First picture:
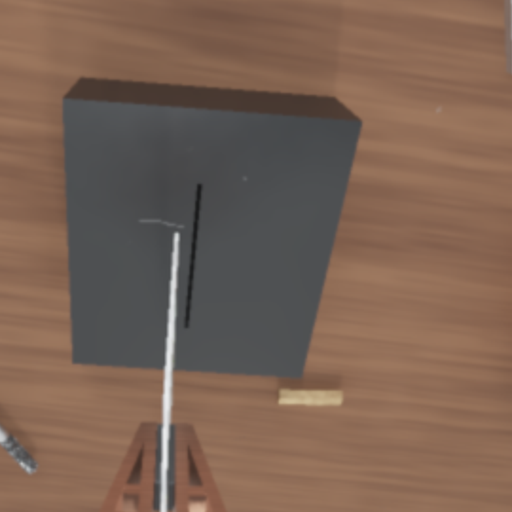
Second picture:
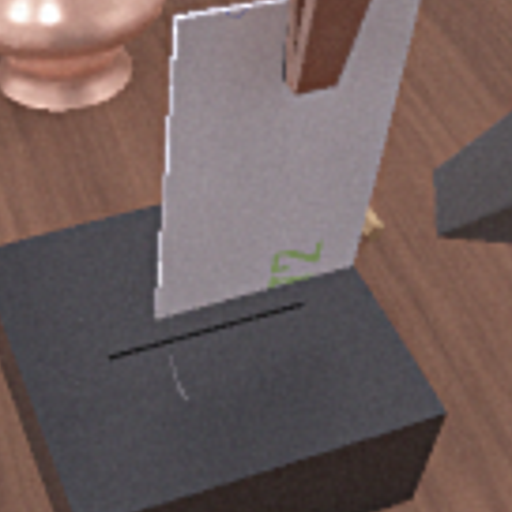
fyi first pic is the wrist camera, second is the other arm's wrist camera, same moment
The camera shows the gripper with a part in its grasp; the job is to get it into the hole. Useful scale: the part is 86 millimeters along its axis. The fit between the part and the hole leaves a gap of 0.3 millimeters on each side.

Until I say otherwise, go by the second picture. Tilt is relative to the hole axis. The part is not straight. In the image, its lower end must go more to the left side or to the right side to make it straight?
right

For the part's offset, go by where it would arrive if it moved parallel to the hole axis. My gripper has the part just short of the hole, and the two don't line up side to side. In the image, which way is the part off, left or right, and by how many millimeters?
Right, 11.3 mm

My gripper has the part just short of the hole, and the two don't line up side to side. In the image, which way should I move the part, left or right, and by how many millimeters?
Left, 11.3 mm

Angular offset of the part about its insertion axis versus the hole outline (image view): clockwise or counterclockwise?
counterclockwise

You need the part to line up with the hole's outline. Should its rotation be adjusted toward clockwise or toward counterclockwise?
It should be adjusted toward clockwise.

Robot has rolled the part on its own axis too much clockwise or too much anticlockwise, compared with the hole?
anticlockwise
